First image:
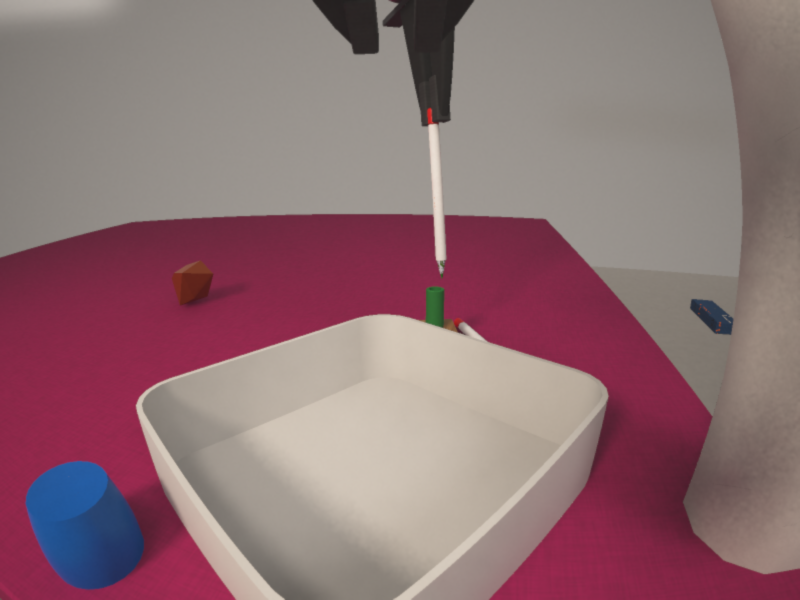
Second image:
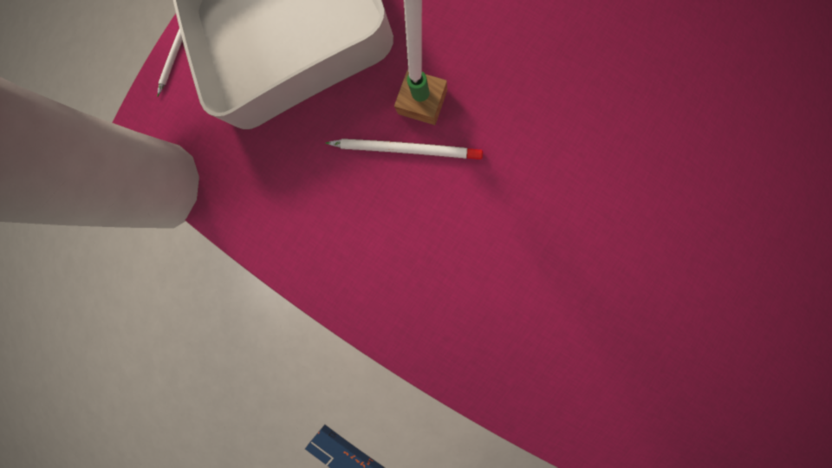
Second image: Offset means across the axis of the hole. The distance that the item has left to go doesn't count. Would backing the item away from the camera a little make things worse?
No
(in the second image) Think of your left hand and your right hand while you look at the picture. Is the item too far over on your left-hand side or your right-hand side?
It's too far over on the left-hand side.
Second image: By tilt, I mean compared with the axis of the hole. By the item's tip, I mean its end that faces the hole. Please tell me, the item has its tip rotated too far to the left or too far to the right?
Too far to the left.
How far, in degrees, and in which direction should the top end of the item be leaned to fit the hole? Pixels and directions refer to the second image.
5° to the left
